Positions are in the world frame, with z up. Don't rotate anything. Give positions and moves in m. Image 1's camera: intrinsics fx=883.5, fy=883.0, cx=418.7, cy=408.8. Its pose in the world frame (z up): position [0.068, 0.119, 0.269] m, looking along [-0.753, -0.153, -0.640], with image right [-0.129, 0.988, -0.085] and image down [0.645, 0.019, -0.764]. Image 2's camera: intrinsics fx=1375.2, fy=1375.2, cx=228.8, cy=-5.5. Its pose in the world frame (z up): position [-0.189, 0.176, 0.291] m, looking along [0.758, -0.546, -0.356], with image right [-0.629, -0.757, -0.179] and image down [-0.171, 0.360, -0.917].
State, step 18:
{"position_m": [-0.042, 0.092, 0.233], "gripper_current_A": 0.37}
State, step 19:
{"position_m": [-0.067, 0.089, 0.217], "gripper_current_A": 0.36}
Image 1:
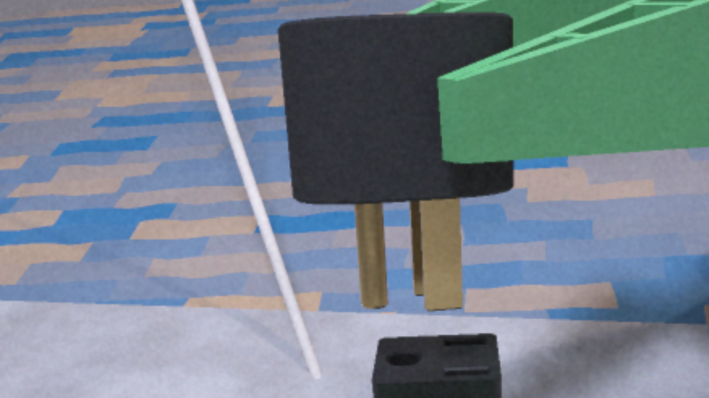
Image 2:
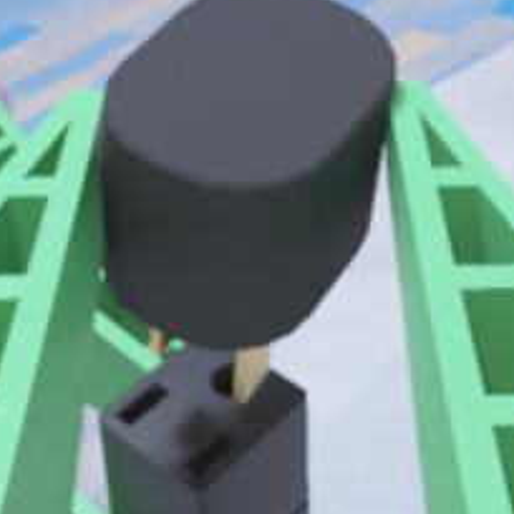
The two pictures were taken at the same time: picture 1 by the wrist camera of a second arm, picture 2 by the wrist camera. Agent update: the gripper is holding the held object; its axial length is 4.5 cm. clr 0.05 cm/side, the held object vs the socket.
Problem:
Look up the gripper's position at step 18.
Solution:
[-0.042, 0.092, 0.233]
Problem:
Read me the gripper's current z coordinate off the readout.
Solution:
0.217 m
